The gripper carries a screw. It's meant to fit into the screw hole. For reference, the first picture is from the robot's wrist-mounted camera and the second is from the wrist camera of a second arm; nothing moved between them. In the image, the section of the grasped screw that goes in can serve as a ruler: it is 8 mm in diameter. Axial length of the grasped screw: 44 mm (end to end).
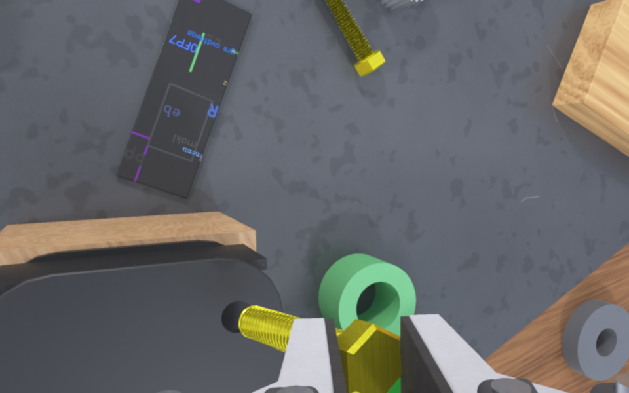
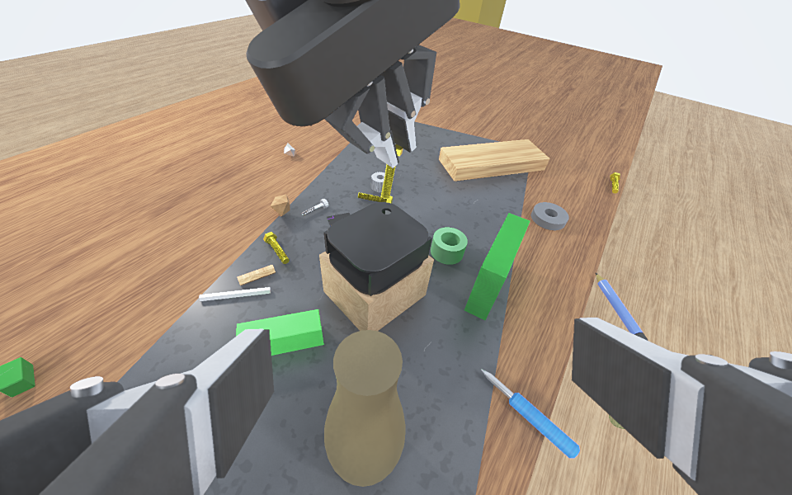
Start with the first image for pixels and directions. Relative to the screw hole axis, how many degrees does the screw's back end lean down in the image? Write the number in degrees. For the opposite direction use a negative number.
-5
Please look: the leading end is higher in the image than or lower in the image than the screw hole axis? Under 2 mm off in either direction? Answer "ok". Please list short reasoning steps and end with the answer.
Leading end at (252, 321), screw hole at (237, 316)
Gap along the axis ≈ 14.0 mm
Pushed straight in, it lands at (237, 305)
Its miss has a component of 11.5 px up in the image
Scale that way ≈ 3.69 px/mm
Offset = 11.5 / 3.69 = 3.1 mm
So: Higher
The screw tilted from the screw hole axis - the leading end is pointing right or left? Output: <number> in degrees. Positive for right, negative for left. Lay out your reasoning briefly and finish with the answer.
Leading end at (252, 321)
30 mm back along its center line: (328, 347)
If it were straight, that would be at (296, 368)
The difference has a component of 33.9 px right
At about 4.85 px/mm, that's 33.9 / 4.85 = 7.0 mm
Its back end leans asin(7.0 / 30) = 13° that way, so its leading end points left
So: -13
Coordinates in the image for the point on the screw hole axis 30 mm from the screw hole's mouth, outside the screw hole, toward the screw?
(273, 357)
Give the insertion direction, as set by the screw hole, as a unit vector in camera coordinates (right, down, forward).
[-0.38, -0.09, 0.92]
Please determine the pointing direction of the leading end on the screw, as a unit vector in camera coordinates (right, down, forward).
[-0.59, 0.01, 0.81]
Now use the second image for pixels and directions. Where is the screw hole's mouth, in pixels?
(386, 211)
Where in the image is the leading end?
(385, 196)
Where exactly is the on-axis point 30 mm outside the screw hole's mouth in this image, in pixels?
(388, 183)
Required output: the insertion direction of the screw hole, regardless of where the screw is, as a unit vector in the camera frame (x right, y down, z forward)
[-0.07, 0.69, 0.72]
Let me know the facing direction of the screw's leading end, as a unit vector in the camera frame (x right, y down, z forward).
[-0.18, 0.83, 0.53]
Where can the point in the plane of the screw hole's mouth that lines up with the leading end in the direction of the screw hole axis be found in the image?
(384, 209)
